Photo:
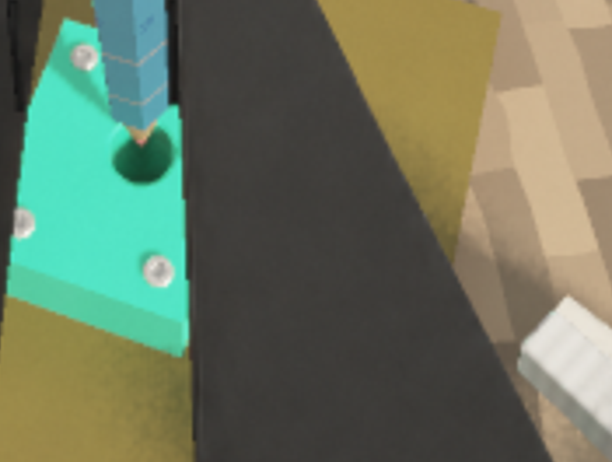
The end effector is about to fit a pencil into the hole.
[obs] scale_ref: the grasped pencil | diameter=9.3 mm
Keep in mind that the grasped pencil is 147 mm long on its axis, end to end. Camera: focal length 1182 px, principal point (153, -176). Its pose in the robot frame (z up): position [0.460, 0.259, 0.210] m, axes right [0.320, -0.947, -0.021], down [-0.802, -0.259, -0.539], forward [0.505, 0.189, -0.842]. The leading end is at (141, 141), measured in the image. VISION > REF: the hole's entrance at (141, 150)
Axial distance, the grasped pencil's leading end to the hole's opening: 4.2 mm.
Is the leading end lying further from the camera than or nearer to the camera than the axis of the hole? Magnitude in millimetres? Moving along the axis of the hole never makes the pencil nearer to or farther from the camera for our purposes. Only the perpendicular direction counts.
Further, 0.1 mm

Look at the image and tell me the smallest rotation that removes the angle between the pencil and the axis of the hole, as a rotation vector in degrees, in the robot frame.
[0, 0, 0]

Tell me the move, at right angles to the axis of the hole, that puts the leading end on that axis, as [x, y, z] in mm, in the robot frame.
[-0.1, 0.1, 0.0]
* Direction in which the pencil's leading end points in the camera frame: [0.02, 0.54, 0.84]
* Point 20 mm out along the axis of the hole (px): (137, 107)
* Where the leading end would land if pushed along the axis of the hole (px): (142, 149)
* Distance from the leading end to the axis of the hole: 0.2 mm
